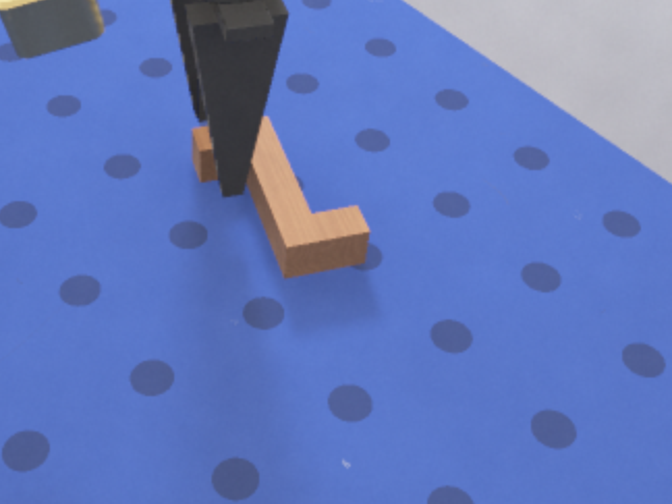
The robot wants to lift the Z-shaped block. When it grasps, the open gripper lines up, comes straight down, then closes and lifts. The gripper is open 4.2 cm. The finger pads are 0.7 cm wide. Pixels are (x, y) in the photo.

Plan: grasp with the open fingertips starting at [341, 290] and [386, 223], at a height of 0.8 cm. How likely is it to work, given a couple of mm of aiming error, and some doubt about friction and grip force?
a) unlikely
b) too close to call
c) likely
a
